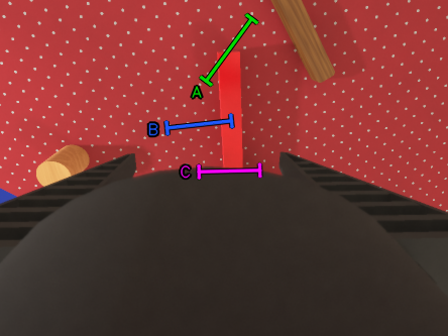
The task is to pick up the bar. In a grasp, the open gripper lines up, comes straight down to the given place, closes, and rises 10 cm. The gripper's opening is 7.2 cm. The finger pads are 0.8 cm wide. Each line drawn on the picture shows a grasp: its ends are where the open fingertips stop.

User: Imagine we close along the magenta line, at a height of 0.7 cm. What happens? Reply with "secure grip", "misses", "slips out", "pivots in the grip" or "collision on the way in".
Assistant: secure grip
